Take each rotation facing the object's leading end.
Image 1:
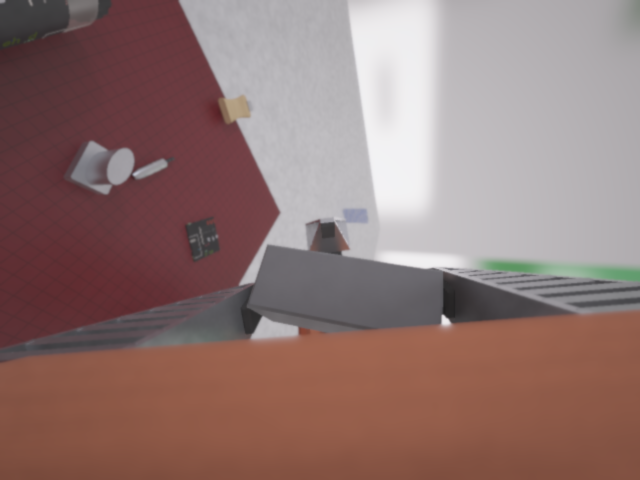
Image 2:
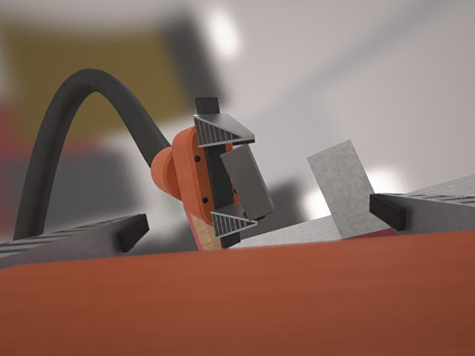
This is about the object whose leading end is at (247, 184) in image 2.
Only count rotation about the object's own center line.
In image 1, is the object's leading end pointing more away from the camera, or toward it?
Away
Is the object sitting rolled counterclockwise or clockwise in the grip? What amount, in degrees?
Counterclockwise, 15°
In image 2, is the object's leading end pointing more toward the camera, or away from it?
Toward
